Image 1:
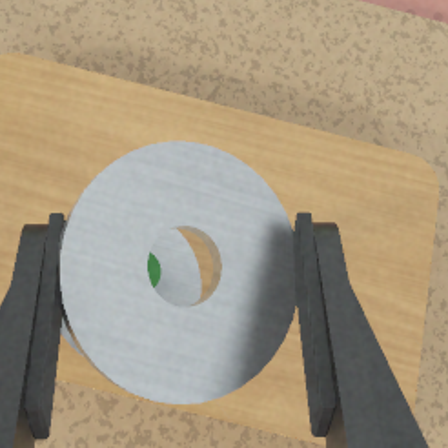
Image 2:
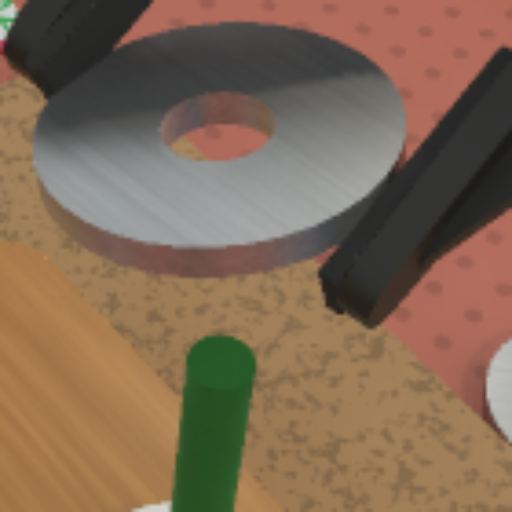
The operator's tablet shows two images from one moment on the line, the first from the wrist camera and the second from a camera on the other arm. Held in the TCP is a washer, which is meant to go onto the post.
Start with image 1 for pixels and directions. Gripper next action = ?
Swing the washer's tail end 11 degrees left, pivoting on its leading end. Shift the washer 4 mm left. Then guide it straight on.
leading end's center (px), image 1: x=177, y=267
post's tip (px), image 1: x=139, y=271
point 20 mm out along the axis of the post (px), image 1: x=146, y=263
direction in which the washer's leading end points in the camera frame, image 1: [-0.31, 0.34, 0.89]
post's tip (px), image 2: x=221, y=362
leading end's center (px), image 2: x=220, y=158
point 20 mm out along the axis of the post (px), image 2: x=237, y=243
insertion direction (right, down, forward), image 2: [-0.06, 0.62, 0.78]
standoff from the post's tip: 29 mm
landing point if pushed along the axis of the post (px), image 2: x=199, y=337
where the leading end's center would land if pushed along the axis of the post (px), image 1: x=161, y=278
